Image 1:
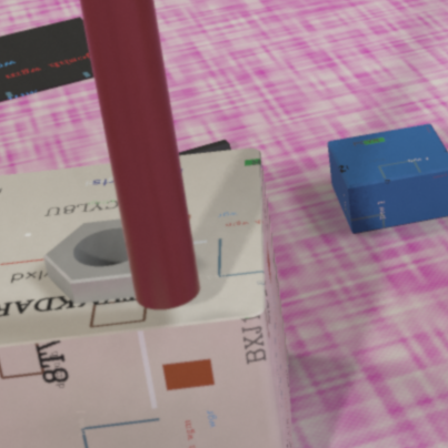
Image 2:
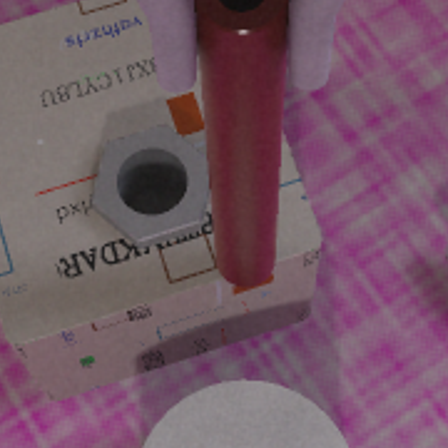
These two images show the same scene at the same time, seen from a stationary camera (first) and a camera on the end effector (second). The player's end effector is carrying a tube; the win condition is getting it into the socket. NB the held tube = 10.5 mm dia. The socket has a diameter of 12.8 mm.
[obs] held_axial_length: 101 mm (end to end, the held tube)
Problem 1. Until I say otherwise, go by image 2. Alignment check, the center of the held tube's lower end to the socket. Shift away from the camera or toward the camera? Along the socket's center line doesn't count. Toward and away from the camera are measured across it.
away

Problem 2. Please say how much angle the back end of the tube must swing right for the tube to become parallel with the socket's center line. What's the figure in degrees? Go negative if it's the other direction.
0.0
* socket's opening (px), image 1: [110, 246]
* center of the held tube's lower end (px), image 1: [168, 291]
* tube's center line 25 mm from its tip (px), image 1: [144, 154]
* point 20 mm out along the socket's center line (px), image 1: [90, 144]
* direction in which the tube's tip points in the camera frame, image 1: [0.07, 0.89, 0.44]
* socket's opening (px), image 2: [152, 181]
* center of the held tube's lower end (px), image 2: [245, 258]
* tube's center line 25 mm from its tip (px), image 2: [244, 212]
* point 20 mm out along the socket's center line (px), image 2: [144, 140]
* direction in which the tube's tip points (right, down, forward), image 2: [0.01, 0.37, 0.93]
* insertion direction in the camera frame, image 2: [0.01, 0.37, 0.93]
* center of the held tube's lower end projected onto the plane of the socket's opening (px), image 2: [245, 260]
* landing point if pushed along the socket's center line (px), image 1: [169, 300]

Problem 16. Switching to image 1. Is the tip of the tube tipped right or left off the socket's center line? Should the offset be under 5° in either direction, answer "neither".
neither
